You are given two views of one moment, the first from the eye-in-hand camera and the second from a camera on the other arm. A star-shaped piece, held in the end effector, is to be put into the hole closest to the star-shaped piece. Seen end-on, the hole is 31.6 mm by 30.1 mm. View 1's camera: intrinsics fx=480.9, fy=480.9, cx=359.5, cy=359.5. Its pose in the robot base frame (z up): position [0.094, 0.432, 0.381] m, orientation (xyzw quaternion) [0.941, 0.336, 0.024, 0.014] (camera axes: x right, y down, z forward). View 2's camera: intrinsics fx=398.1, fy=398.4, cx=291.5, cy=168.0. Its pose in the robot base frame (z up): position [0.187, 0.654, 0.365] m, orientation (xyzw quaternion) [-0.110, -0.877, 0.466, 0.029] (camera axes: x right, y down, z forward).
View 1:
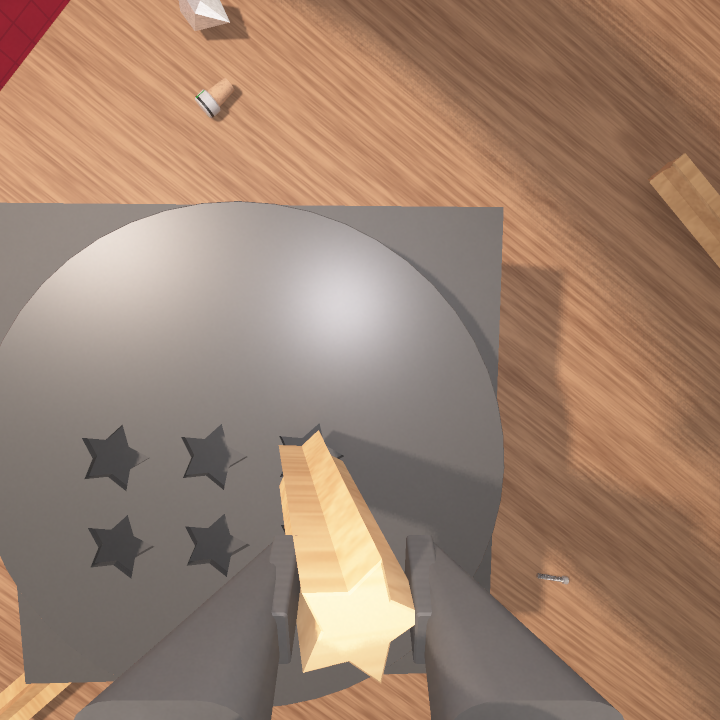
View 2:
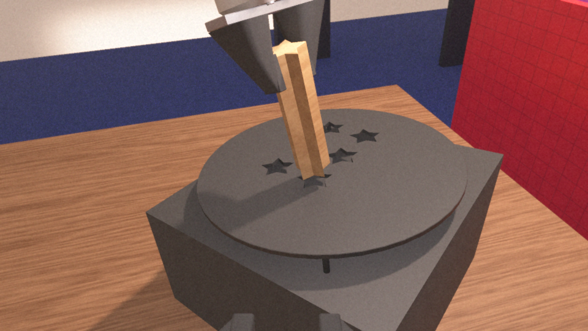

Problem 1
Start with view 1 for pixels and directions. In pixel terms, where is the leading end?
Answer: (307, 463)
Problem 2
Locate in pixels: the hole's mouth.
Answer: (308, 456)
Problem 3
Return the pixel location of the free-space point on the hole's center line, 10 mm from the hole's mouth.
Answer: (307, 463)
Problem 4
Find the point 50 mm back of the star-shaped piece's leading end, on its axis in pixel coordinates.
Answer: (322, 510)
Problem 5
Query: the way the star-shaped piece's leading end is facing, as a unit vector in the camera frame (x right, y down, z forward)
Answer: [-0.21, -0.11, 0.97]
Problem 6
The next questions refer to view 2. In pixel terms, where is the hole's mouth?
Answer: (314, 179)
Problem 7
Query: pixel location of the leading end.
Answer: (313, 169)
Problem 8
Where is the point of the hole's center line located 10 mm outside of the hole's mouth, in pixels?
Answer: (313, 169)
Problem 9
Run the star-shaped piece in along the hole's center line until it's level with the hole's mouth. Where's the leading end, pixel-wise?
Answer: (314, 179)
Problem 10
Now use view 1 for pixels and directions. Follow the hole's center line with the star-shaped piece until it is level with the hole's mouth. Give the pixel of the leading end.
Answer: (309, 455)
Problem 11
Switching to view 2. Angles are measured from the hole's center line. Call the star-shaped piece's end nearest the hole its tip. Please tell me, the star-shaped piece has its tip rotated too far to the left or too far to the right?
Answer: Too far to the right.
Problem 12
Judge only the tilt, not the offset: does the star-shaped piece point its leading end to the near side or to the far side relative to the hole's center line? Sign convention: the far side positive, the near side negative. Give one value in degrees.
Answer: 7.9
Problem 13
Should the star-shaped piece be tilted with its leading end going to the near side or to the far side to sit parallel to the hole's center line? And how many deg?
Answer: Near side, 7.9°
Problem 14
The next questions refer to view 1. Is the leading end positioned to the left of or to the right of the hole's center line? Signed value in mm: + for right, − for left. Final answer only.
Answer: 0.3
